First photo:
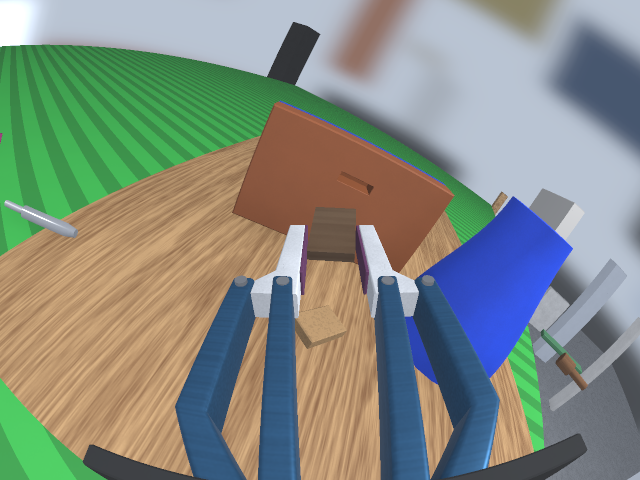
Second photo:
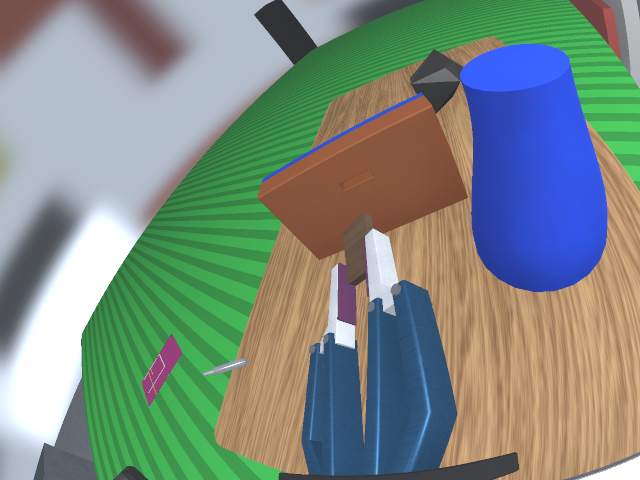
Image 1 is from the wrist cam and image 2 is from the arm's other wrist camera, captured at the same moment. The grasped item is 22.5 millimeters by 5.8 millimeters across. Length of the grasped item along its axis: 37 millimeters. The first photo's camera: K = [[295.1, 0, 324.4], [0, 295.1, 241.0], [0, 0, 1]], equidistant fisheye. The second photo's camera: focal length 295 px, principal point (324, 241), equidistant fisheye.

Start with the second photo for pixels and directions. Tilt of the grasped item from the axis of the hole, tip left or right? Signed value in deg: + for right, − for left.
-3

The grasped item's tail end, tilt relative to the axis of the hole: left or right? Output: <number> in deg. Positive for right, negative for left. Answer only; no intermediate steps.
3

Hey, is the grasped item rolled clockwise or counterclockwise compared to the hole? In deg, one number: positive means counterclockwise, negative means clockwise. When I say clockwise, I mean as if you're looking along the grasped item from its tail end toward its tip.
25

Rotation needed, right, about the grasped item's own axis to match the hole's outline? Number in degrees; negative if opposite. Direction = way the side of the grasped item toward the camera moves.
25

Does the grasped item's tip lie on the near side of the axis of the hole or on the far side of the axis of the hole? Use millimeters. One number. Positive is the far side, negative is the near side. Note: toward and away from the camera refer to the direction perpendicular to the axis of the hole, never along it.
14.7

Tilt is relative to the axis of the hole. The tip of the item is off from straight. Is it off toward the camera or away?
toward

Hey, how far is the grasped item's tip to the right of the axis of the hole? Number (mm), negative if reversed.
-2.6

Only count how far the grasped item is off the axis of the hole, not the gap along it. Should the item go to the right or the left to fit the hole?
It should go to the right.
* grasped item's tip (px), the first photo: (335, 211)
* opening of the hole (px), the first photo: (355, 183)
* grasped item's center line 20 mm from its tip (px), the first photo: (333, 233)
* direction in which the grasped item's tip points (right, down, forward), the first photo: [0.09, -0.64, 0.77]
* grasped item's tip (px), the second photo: (356, 224)
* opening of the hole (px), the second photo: (356, 180)
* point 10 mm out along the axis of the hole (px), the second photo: (357, 189)
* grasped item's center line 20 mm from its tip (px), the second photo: (360, 250)
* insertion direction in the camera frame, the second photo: [0.02, -0.72, 0.69]
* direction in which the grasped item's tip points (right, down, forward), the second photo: [-0.06, -0.81, 0.58]
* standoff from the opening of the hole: 26.6 mm
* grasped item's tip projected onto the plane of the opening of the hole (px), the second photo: (354, 198)
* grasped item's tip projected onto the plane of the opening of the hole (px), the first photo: (334, 193)

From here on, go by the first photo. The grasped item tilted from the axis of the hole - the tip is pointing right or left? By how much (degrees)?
6° right

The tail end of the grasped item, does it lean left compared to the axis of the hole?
yes

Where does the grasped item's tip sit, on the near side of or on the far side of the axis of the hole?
far side

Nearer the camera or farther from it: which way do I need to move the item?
Nearer the camera.
